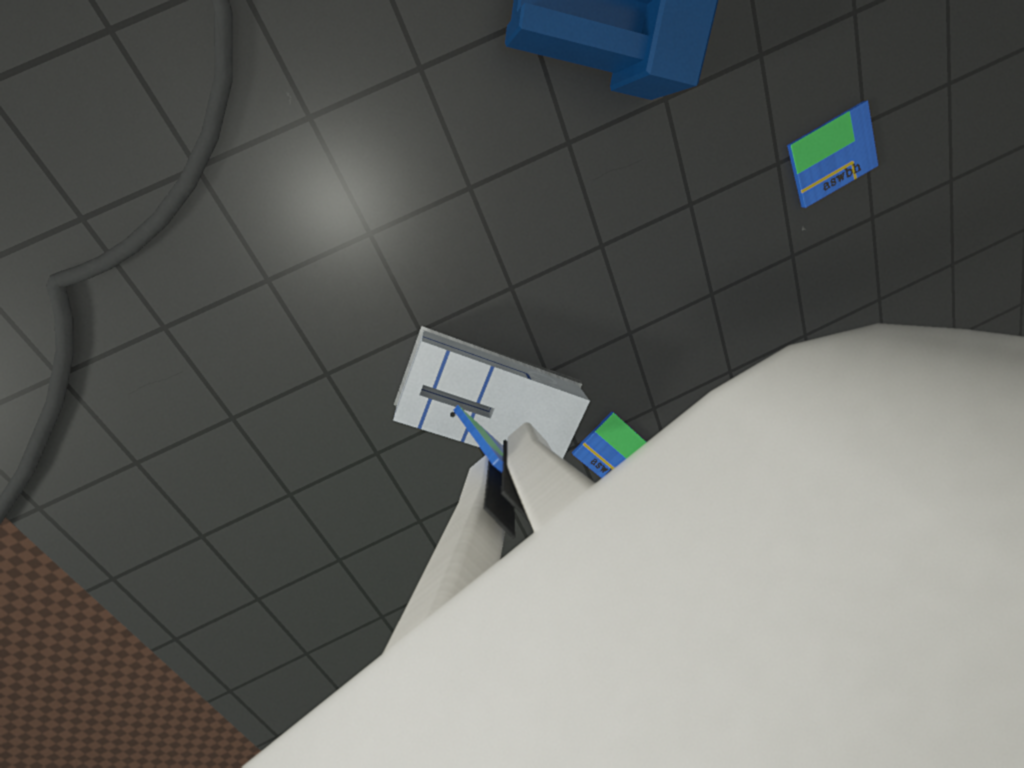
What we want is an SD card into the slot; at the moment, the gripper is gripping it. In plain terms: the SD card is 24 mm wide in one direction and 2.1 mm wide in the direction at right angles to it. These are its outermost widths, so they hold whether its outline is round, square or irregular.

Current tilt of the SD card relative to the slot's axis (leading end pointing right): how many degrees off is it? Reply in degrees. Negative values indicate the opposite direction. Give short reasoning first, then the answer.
Leading end at (480, 430)
10 mm back along its center line: (492, 445)
If it were straight, that would be at (483, 444)
The difference has a component of 9.5 px right
At about 3.51 px/mm, that's 9.5 / 3.51 = 2.7 mm
Its back end leans asin(2.7 / 10) = 16° that way, so its leading end points left
Answer: -16
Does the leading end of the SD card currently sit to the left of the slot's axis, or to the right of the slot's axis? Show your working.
Leading end at (480, 430), slot at (457, 401)
Gap along the axis ≈ 23.5 mm
Pushed straight in, it lands at (476, 402)
Its miss has a component of 18.6 px right
Scale that way ≈ 2.93 px/mm
Offset = 18.6 / 2.93 = 6.3 mm
Answer: right
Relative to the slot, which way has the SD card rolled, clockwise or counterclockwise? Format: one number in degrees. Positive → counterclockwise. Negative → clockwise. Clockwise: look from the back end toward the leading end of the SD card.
-27
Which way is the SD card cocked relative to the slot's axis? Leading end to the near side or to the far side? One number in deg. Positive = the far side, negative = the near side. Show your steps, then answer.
Leading end at (480, 430)
10 mm back along its center line: (492, 445)
If it were straight, that would be at (483, 444)
The difference has a component of 3.1 px to the far side
At about 3.16 px/mm, that's 3.1 / 3.16 = 1.0 mm
Its back end leans asin(1.0 / 10) = 6° that way, so its leading end points to the near side
Answer: -6
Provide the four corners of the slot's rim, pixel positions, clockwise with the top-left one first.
(422, 384), (495, 408), (490, 418), (418, 395)
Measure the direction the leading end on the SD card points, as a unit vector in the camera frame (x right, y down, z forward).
[-0.40, -0.39, 0.83]
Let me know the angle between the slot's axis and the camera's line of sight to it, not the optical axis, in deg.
21
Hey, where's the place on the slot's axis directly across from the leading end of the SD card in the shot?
(459, 429)
